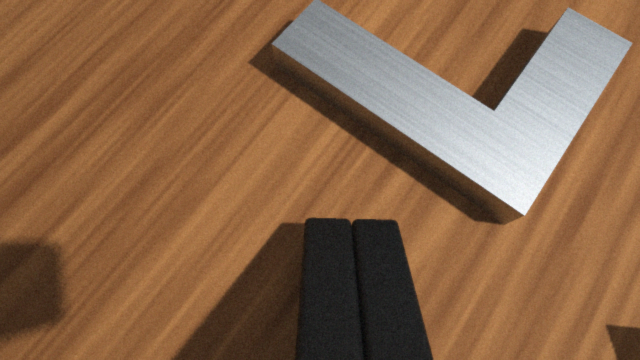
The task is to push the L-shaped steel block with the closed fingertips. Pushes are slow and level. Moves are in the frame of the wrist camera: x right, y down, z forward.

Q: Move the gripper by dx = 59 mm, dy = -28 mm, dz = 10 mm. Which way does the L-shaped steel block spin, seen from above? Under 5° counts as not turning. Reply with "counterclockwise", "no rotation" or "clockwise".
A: counterclockwise

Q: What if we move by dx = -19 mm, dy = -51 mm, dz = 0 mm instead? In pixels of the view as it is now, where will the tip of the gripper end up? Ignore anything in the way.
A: (288, 70)

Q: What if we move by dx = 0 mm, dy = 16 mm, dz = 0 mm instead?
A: (350, 289)
